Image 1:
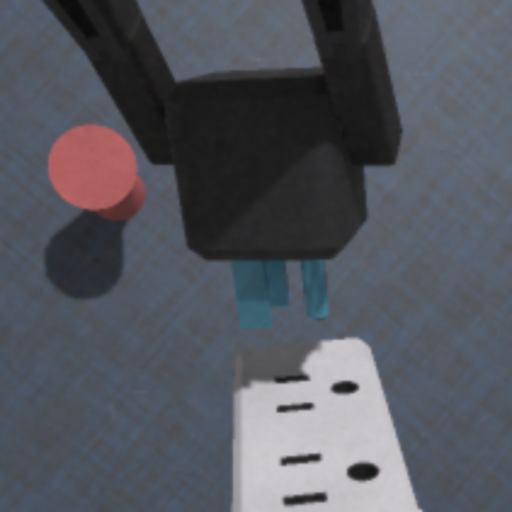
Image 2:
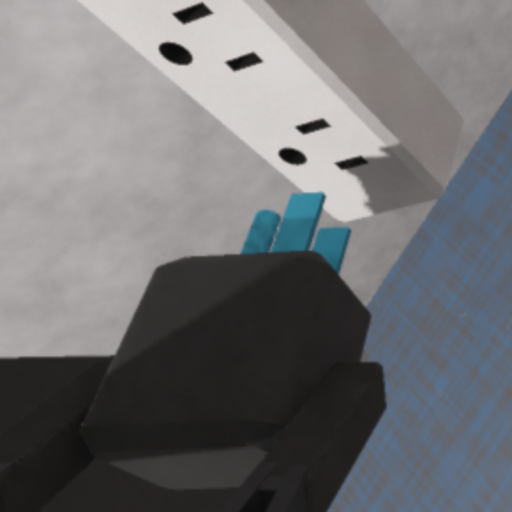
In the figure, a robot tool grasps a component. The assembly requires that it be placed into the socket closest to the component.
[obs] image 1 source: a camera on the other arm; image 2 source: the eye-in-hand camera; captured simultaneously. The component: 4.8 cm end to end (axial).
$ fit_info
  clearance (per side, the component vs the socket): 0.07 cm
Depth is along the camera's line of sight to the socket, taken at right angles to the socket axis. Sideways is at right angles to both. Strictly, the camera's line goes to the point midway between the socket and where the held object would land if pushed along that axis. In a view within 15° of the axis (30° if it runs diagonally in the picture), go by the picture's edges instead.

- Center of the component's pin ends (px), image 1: (290, 316)
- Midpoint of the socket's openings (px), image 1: (317, 390)
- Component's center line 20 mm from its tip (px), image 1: (279, 221)
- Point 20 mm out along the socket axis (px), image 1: (310, 305)
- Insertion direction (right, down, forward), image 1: [0.02, 0.89, 0.45]
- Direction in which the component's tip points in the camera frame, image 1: [0.05, 0.92, 0.39]
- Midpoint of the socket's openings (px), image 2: (313, 150)
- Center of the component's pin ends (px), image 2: (297, 212)
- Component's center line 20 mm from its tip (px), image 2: (265, 306)
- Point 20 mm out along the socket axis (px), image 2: (278, 226)
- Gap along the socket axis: 18.1 mm
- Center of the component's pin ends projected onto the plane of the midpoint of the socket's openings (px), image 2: (328, 144)
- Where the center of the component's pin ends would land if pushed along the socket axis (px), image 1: (297, 393)

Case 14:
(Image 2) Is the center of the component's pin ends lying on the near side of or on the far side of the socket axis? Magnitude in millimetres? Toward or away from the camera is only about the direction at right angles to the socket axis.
3.8 mm to the near side

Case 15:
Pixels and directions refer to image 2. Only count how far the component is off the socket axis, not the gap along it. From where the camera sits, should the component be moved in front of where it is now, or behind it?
behind

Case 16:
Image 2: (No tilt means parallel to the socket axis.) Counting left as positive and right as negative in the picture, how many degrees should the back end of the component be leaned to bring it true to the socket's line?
4.1°

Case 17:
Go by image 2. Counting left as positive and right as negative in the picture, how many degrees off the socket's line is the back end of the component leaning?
-4.1°

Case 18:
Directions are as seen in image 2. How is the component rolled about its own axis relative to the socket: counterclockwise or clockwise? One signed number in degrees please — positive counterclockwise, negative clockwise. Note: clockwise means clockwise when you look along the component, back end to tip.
-17.9

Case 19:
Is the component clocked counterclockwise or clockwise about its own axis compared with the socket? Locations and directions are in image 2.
Clockwise

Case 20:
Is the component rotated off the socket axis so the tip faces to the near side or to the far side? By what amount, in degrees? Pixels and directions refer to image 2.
1.7° to the near side

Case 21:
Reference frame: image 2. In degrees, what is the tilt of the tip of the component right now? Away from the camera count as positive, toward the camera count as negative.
-1.7°

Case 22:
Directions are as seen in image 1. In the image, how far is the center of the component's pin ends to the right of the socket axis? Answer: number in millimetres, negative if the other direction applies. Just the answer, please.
-4.4

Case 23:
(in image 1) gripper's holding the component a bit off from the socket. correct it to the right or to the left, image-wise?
to the right
